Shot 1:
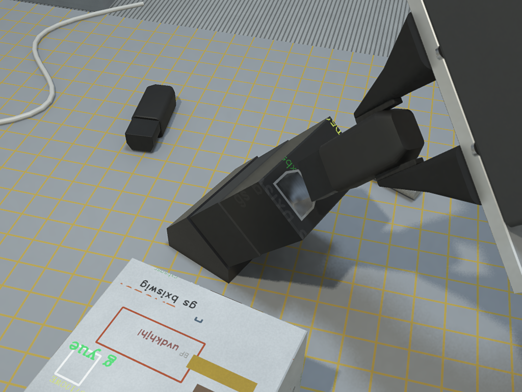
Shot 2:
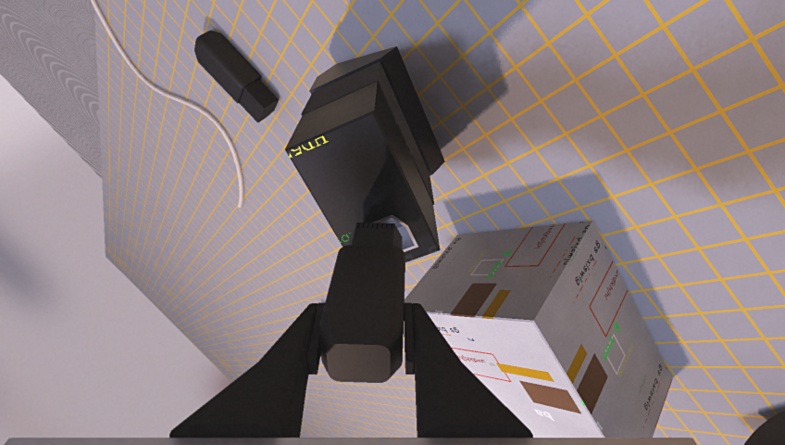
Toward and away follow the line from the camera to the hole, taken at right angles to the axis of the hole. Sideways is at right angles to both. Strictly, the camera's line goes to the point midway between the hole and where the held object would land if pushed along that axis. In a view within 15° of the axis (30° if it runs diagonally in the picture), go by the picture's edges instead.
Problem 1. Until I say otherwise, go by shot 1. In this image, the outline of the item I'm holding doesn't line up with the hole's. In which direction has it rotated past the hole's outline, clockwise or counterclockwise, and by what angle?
Clockwise, 24°.

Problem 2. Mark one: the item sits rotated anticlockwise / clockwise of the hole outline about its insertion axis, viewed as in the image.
clockwise

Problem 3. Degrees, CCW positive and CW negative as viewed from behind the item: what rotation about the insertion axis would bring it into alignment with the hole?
24°

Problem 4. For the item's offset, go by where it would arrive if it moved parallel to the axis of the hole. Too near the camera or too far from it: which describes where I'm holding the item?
Too far from it.

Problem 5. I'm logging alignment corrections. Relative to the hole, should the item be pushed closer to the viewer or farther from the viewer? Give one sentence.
It should be pushed closer to the viewer.

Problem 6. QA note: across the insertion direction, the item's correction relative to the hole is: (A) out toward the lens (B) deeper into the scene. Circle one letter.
A

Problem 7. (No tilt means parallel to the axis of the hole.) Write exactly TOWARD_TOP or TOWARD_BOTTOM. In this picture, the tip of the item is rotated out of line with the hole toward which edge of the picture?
TOWARD_BOTTOM

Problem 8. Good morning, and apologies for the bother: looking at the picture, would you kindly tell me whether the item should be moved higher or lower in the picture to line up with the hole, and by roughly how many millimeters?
Lower, by 1.7 mm

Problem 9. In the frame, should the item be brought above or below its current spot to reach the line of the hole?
Below
